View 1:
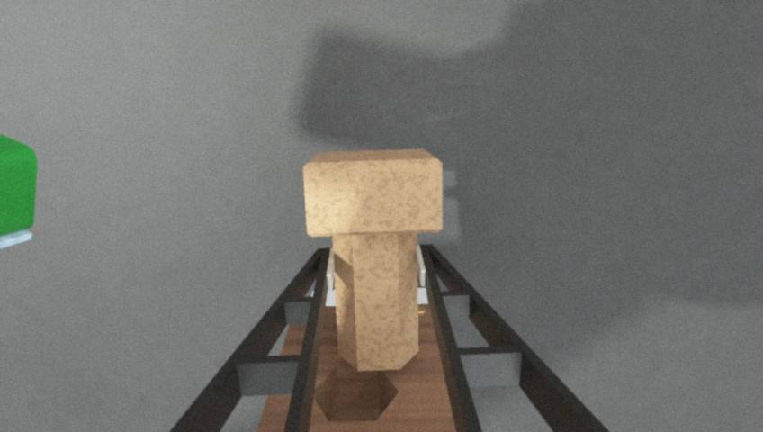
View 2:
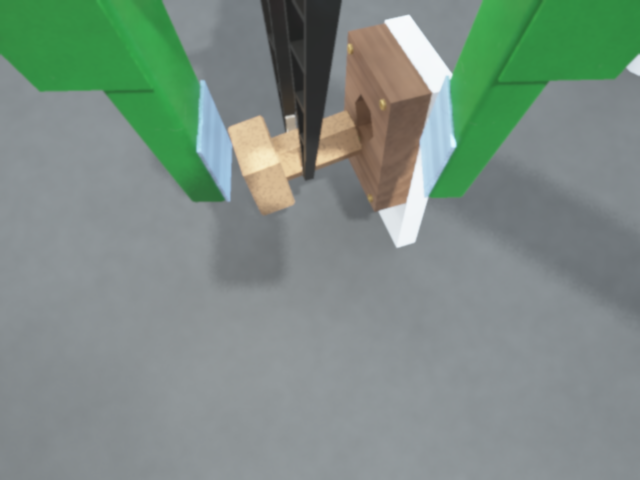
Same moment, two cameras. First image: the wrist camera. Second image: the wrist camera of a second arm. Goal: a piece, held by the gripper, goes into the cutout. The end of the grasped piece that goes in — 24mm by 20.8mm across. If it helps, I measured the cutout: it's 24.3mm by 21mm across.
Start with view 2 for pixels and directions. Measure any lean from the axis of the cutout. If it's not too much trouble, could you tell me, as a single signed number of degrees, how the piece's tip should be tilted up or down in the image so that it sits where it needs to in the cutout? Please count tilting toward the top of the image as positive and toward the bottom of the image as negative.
-6°
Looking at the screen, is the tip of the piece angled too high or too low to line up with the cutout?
Too high
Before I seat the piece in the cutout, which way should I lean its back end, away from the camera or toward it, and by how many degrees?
Toward the camera, by 7 degrees.
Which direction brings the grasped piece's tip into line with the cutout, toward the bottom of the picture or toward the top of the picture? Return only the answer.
Up
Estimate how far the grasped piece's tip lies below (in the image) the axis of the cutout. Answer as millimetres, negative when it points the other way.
4.9
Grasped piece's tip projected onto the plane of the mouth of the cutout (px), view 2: [357, 131]
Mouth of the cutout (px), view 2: [363, 119]
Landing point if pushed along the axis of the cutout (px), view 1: [378, 359]
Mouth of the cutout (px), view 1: [354, 392]
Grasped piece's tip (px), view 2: [354, 132]
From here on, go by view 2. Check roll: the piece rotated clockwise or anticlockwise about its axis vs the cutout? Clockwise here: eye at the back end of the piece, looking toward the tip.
Anticlockwise
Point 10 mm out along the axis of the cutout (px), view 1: [352, 362]
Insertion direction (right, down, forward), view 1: [0.03, 0.93, 0.36]
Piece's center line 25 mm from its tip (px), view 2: [308, 149]
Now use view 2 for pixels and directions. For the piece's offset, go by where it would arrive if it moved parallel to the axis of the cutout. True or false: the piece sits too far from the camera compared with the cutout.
True
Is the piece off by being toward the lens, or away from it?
Away from the lens, 14.9 mm.
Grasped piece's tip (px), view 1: [378, 354]
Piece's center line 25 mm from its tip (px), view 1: [376, 274]
